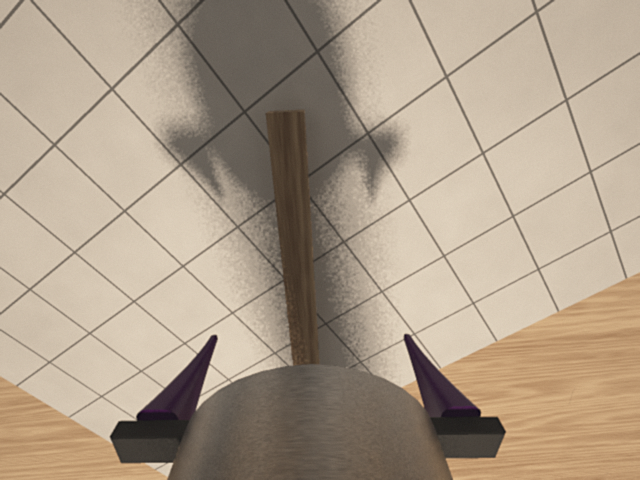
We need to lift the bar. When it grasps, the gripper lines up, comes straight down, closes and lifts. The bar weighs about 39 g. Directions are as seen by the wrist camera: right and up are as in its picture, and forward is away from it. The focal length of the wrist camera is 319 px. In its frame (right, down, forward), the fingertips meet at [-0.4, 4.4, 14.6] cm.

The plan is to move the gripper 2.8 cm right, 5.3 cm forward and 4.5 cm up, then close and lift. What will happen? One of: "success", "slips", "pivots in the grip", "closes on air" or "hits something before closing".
hits something before closing

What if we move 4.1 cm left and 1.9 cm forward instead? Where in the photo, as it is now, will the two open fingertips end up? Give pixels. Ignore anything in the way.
[150, 325] and [315, 325]

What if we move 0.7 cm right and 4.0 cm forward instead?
[251, 316] and [397, 315]

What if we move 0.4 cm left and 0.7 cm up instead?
[209, 322] and [395, 321]

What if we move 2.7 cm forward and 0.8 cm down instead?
[233, 336] and [390, 336]

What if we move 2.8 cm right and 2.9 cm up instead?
[280, 273] and [465, 273]

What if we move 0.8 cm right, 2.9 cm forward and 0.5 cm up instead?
[249, 312] and [404, 311]

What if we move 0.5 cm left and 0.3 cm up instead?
[206, 331] and [392, 330]

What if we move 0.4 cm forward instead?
[220, 336] and [401, 335]
